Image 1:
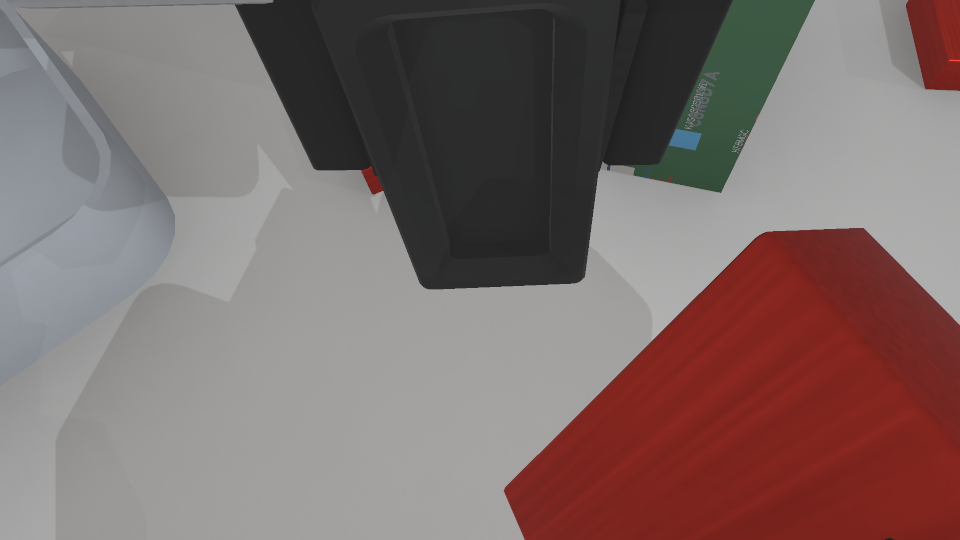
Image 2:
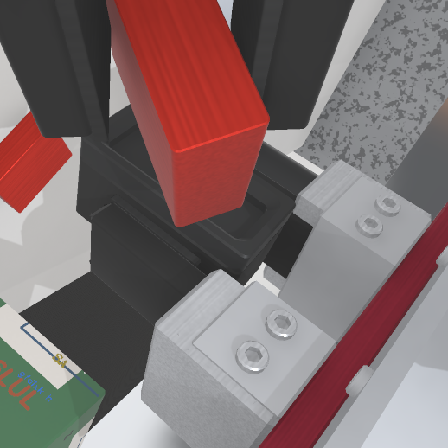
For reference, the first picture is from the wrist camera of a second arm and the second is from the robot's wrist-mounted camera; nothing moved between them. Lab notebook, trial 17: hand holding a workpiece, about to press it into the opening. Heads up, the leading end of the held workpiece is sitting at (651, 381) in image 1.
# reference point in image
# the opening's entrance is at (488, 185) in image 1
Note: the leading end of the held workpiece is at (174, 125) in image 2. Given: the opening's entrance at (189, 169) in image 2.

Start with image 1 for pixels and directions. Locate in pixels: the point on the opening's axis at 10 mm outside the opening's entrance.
(489, 285)

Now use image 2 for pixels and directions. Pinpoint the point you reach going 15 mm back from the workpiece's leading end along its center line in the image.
(172, 68)

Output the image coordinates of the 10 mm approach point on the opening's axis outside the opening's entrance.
(201, 131)

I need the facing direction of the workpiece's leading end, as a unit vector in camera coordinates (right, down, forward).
[0.02, 0.29, 0.96]

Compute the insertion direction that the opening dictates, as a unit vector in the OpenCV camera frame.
[-0.19, 0.59, 0.78]

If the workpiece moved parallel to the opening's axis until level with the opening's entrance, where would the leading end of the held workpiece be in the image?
(154, 201)

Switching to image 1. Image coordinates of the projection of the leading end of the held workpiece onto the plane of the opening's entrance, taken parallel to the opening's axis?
(621, 173)

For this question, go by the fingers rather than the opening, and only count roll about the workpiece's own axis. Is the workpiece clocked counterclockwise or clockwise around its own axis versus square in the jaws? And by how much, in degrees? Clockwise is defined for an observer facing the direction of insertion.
18° counterclockwise

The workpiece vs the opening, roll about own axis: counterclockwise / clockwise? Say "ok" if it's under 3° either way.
clockwise

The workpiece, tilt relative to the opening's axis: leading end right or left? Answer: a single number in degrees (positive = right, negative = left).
-23

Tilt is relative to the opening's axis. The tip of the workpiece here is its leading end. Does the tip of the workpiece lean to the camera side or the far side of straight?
It leans to the far side, by 2°.

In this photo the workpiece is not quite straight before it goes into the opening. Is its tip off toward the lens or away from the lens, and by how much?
Away from the lens, 2°

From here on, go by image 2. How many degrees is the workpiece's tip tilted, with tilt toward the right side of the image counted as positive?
7°

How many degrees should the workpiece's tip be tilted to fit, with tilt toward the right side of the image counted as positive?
-7°
